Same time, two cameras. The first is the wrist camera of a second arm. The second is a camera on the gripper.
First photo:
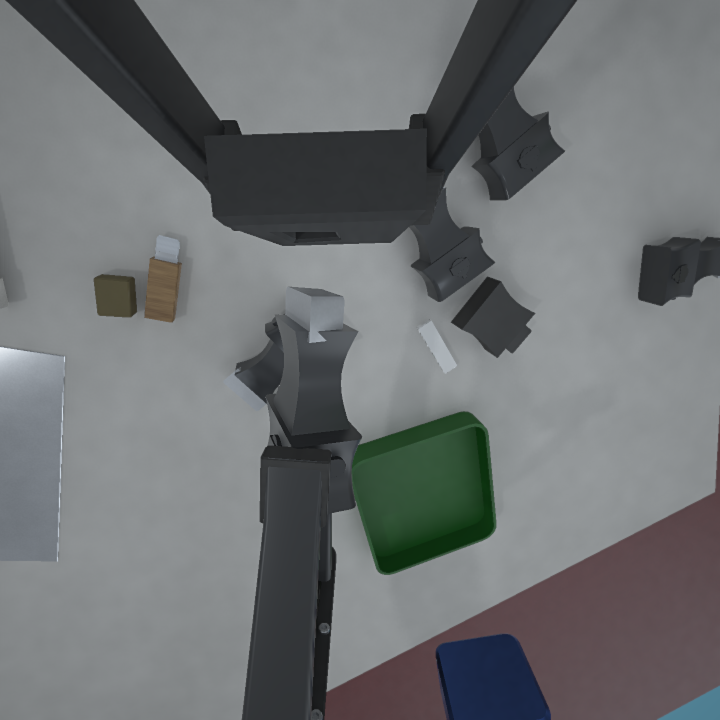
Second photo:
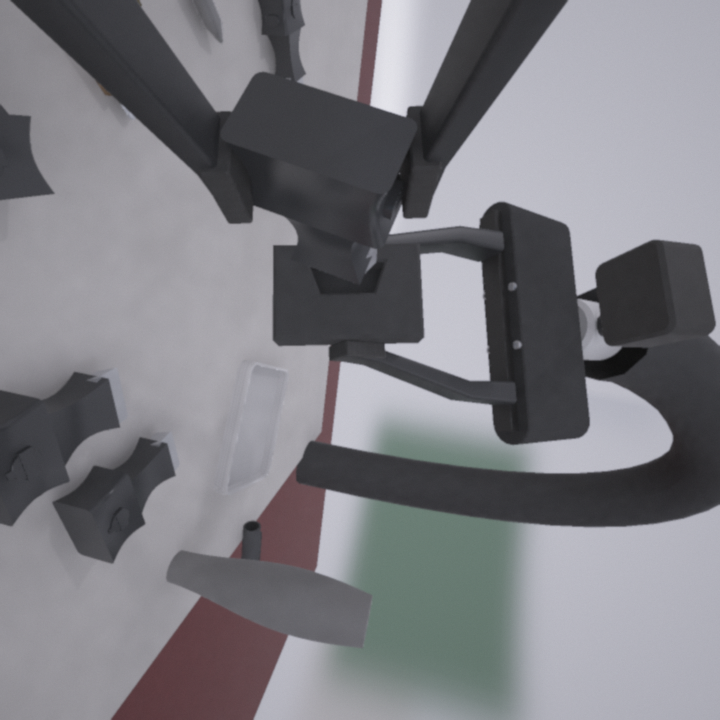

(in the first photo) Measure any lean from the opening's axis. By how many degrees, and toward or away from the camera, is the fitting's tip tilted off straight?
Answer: 2.8 degrees, toward the camera.
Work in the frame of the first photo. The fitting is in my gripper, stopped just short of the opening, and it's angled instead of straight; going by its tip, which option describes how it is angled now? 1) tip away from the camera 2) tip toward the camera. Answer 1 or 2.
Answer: 2
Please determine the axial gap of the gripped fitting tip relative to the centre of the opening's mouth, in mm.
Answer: 15.2 mm
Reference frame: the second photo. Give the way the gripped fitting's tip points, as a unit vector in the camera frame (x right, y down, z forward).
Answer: [0.00, 0.24, 0.97]
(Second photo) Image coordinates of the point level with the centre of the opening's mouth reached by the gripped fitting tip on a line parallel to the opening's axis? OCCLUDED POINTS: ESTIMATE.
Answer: (337, 276)
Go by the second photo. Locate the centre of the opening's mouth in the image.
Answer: (346, 277)
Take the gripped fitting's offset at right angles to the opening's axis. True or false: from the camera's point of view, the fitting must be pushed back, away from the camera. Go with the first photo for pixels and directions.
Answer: False
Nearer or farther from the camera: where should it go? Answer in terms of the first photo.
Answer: nearer
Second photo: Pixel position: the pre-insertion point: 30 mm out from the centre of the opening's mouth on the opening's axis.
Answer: (347, 247)
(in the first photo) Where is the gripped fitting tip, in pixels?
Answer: (315, 291)
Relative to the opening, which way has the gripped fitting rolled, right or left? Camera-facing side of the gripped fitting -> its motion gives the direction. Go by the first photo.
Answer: Right
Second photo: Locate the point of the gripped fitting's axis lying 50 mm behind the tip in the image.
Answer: (324, 169)
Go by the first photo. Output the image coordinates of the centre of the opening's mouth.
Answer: (311, 237)
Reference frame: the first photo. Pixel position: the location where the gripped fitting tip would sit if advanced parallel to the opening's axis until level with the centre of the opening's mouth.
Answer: (312, 238)
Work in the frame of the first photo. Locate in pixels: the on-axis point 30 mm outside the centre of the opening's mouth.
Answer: (317, 342)
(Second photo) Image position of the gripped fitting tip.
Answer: (336, 263)
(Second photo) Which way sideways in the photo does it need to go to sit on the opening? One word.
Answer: right
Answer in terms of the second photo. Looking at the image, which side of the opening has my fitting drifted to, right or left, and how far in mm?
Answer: Left, 4.1 mm
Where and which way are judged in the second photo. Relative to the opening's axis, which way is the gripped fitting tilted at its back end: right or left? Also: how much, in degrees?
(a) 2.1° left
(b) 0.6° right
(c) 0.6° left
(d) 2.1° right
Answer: a
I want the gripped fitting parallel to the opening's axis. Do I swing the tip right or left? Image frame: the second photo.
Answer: Left
